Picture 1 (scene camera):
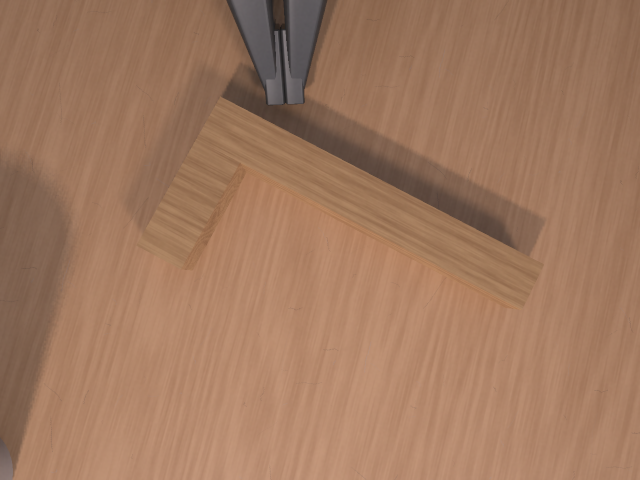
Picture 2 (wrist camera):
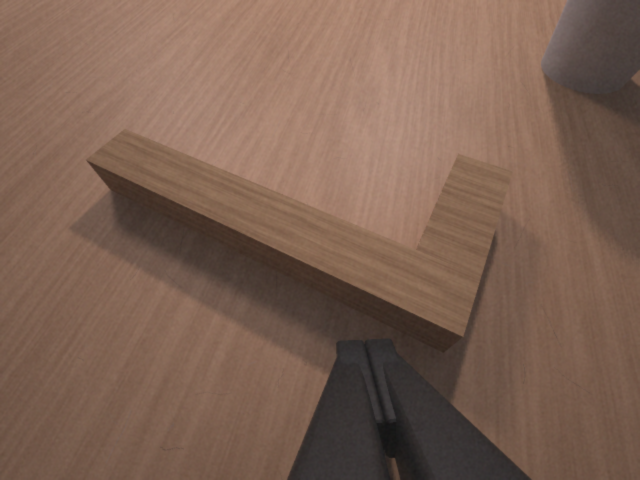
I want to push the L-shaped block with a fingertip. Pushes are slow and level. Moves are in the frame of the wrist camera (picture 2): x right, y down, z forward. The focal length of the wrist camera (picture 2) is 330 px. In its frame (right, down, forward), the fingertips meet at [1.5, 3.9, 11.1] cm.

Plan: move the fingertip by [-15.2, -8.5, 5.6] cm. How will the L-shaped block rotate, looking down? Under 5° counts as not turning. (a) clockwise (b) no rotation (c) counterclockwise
b
